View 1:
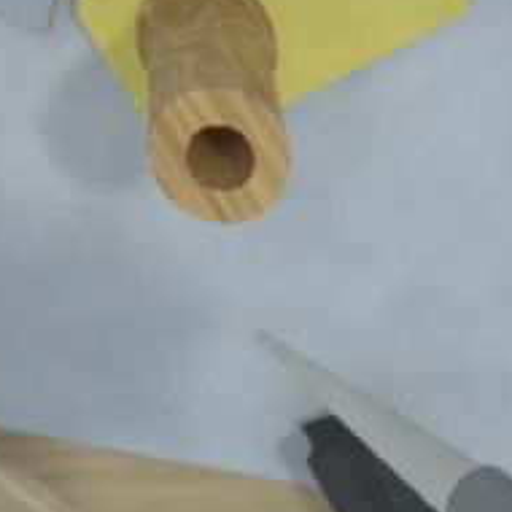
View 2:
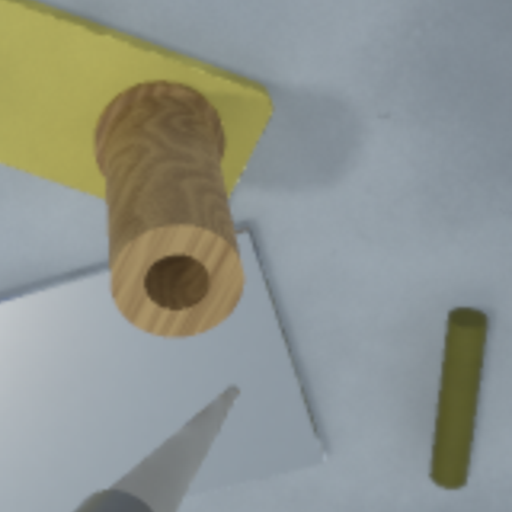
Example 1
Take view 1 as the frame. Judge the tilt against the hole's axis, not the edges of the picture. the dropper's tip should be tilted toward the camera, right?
yes
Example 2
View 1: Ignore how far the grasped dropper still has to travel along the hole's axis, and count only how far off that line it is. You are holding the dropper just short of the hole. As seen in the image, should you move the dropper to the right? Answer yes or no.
No
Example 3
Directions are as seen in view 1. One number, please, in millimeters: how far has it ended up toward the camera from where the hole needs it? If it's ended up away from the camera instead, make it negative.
-9 mm
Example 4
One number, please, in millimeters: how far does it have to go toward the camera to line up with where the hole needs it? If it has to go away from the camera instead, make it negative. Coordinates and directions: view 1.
+9 mm
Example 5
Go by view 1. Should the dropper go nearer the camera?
Yes
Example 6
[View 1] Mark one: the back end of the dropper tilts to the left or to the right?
right
